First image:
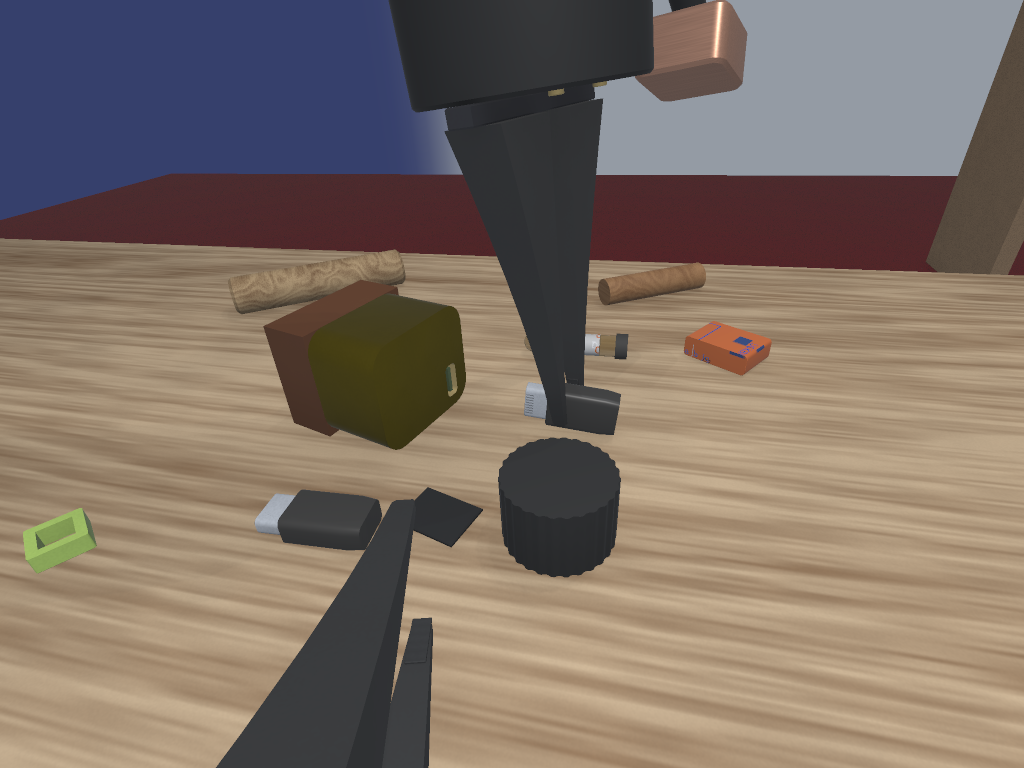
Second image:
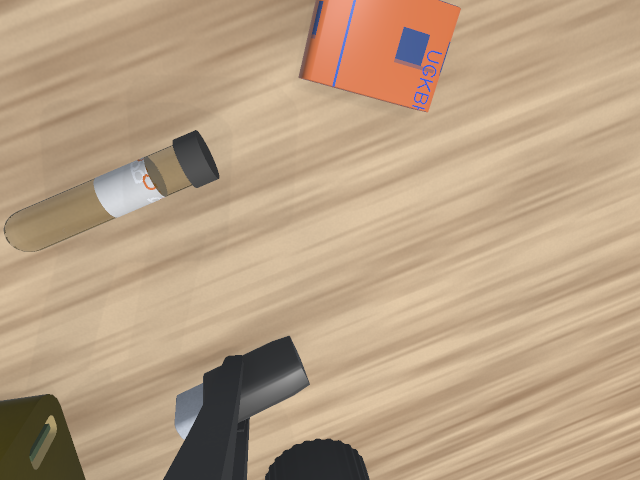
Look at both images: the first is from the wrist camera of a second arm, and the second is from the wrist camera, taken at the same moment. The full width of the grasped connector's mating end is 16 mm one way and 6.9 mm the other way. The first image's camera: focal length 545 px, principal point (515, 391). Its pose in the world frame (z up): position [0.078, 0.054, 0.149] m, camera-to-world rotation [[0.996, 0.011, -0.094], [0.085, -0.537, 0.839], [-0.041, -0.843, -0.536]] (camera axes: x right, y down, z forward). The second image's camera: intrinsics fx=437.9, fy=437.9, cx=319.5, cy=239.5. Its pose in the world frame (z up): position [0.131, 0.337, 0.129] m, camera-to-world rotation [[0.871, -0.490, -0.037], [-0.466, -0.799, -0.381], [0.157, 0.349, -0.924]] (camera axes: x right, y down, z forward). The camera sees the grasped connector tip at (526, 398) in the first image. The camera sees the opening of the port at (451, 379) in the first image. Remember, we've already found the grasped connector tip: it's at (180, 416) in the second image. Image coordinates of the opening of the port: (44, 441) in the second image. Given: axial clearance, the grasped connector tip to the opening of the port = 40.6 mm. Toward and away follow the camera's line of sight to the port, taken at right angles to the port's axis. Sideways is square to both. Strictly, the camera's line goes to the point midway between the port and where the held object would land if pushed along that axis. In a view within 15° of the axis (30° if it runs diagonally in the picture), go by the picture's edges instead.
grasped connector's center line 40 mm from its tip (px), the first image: (614, 414)
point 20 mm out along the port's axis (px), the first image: (486, 389)
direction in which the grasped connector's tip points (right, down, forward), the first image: [-0.97, -0.17, 0.15]
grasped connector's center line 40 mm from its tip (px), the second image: (296, 360)
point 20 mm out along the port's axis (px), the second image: (112, 430)
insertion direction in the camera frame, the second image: [-0.99, 0.11, -0.13]
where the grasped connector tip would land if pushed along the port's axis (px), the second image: (42, 438)
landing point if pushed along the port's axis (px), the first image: (453, 378)
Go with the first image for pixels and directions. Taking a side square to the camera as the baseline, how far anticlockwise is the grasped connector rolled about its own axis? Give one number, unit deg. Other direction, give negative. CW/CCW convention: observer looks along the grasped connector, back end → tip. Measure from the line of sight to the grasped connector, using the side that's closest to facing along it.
35
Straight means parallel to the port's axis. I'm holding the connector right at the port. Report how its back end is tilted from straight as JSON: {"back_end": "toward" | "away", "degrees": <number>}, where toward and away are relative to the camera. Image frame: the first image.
{"back_end": "away", "degrees": 17}
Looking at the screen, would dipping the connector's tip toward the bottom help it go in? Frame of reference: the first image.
No
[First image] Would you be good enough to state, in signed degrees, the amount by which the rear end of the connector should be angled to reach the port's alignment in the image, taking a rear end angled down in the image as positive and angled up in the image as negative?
+6°
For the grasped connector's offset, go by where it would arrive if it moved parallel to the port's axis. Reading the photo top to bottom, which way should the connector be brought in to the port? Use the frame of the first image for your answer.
Toward the bottom
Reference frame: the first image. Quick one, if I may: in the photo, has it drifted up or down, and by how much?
Up, 1 mm
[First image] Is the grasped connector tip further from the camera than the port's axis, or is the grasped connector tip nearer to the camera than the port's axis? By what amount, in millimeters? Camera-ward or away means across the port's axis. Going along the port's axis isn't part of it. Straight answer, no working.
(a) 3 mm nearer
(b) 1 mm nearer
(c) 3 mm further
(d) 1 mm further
d
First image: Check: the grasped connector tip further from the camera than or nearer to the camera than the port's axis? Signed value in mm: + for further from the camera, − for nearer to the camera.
1
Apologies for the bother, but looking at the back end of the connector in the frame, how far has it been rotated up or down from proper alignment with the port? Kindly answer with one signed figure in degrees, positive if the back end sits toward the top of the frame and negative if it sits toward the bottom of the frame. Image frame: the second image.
+17°
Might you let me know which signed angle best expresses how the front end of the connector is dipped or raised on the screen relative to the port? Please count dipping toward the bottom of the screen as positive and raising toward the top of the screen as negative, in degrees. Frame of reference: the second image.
+17°
